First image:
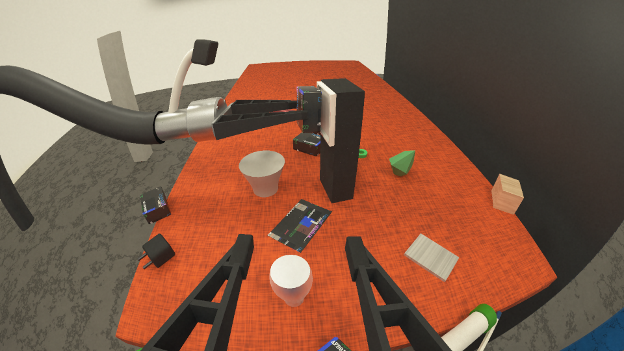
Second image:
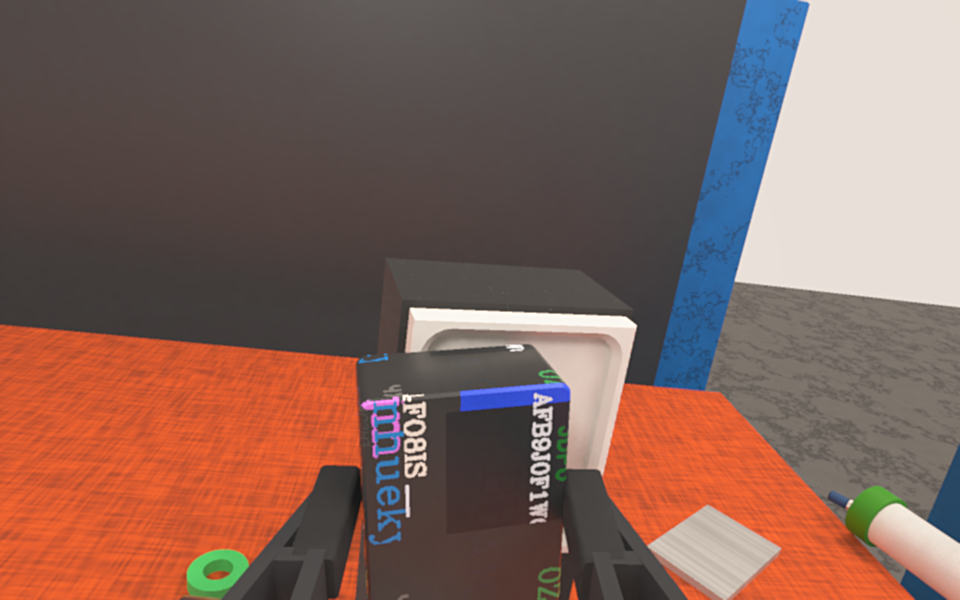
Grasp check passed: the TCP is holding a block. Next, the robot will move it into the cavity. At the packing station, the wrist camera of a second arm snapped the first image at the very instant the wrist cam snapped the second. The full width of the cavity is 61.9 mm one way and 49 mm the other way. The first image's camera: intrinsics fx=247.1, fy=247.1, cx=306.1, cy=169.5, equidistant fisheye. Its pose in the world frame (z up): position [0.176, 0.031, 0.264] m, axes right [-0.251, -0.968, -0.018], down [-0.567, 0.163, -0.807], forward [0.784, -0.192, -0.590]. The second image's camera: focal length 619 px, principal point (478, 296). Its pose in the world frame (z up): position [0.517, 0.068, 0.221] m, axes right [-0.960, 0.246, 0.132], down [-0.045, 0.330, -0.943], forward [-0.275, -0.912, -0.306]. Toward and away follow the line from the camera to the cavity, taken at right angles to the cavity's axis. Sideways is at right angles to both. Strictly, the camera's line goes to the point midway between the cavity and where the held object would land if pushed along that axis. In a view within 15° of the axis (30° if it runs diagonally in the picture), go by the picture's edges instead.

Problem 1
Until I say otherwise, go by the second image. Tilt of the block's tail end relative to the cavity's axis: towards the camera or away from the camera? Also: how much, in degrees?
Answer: towards, 4 degrees
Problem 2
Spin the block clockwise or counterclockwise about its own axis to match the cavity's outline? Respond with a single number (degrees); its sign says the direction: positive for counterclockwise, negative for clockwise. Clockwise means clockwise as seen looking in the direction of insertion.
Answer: -6
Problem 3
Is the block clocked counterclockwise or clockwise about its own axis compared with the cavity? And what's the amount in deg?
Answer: counterclockwise, 6 degrees
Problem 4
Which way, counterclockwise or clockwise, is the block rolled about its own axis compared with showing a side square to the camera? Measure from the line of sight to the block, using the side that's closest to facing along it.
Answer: clockwise
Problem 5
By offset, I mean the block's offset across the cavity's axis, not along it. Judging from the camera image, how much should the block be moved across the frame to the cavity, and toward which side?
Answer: 15 mm toward the right
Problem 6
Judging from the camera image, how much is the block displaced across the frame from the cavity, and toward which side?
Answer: 15 mm toward the left
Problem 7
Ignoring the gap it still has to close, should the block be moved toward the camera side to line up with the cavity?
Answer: No
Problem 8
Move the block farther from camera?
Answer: Yes
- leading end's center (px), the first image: (316, 108)
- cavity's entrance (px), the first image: (322, 113)
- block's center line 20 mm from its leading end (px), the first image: (302, 108)
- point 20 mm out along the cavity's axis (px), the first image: (308, 114)
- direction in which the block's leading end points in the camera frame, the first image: [0.98, -0.10, 0.20]
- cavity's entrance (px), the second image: (510, 448)
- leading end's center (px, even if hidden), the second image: (448, 454)
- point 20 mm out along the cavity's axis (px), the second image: (535, 496)
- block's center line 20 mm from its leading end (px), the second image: (464, 502)
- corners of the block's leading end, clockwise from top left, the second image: (357, 357), (533, 345), (526, 537), (367, 559)
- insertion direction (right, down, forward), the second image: [-0.25, -0.33, 0.91]
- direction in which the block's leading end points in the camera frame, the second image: [-0.22, -0.28, 0.94]
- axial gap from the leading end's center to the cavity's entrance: 3 mm
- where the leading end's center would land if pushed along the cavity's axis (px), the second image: (446, 447)
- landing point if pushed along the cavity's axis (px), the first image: (319, 107)
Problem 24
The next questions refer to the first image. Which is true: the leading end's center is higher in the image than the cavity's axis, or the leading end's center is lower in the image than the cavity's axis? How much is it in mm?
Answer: higher, 7 mm
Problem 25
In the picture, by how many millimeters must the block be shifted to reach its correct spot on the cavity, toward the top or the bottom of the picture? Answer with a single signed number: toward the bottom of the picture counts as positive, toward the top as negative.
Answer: +7 mm
